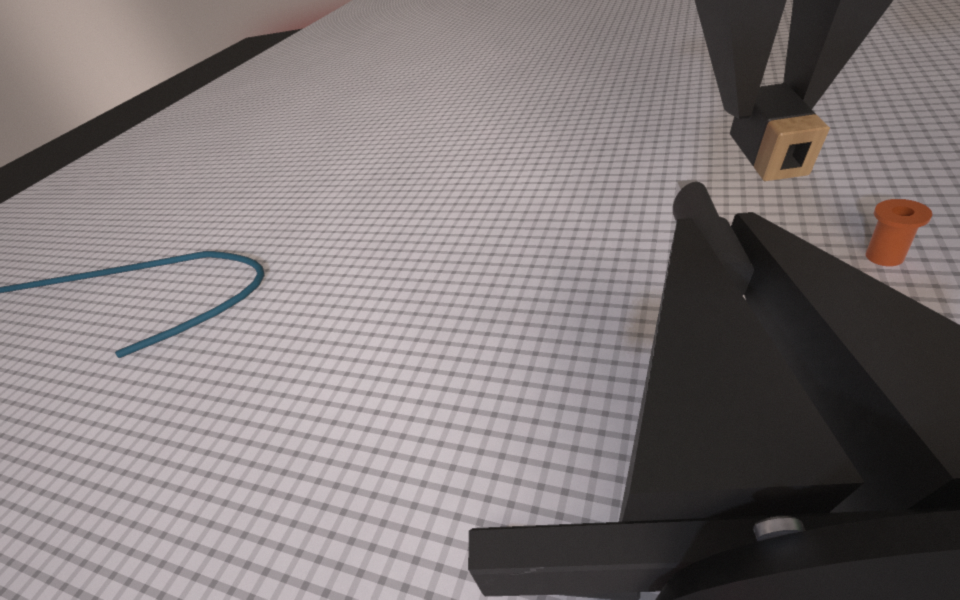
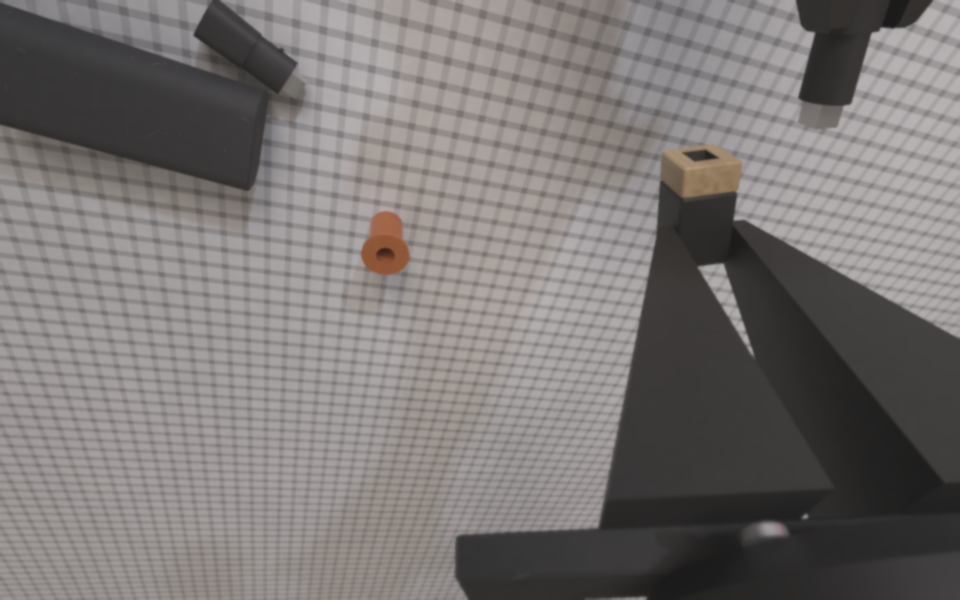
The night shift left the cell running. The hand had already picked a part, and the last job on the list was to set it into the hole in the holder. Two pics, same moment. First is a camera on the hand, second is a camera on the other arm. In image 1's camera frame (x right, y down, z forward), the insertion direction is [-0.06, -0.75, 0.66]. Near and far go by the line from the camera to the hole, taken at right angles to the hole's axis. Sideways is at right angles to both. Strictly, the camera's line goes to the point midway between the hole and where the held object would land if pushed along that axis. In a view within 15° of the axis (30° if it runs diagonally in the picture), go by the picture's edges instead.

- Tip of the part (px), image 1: (684, 190)
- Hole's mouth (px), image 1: (795, 156)
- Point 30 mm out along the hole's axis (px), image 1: (862, 235)
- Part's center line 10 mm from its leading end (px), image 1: (695, 215)
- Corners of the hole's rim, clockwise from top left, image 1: (789, 144), (812, 141), (801, 167), (779, 170)
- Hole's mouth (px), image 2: (700, 155)
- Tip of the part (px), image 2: (816, 125)
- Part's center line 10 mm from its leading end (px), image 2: (830, 76)
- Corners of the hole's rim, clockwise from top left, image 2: (680, 152), (705, 149), (720, 158), (694, 161)
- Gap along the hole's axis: 1.7 mm
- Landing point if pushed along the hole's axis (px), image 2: (815, 133)
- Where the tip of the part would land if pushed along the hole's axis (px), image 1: (682, 186)

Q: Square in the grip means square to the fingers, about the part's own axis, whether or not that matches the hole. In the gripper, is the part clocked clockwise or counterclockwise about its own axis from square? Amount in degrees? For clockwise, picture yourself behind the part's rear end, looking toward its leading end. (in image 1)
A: 0.0 deg

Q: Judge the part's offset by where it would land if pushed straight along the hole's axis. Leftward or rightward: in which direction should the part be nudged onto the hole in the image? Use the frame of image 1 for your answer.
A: Rightward

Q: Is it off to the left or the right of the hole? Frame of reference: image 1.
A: left

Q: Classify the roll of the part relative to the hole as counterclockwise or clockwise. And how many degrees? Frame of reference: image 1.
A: 0.0 deg

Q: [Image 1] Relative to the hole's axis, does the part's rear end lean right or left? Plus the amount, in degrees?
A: 2.5 deg left

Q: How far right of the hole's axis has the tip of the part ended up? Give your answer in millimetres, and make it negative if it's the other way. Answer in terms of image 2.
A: 21.5

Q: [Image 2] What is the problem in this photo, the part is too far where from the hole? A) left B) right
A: B
